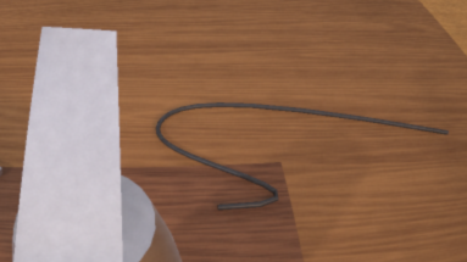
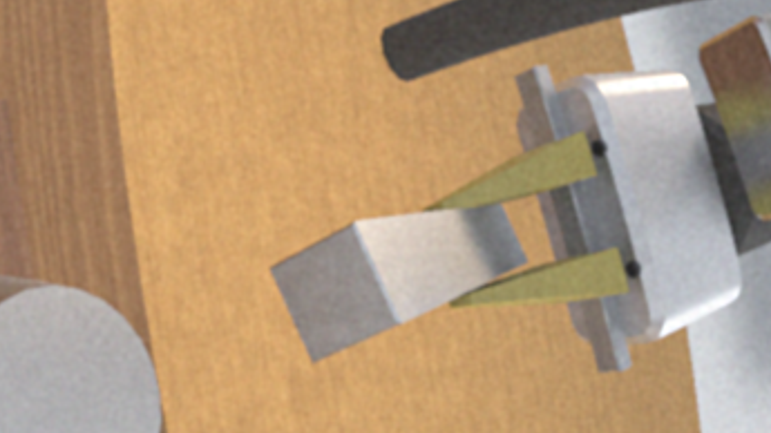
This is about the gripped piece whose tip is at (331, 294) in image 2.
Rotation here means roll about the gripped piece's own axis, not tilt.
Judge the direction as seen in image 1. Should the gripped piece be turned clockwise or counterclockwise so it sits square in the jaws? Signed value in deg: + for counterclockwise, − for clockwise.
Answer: 9
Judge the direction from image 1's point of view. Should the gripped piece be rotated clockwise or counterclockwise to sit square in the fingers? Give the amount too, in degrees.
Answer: 9° counterclockwise
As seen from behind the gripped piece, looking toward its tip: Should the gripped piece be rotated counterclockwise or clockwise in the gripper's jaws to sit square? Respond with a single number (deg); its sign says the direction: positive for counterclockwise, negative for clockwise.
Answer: 9
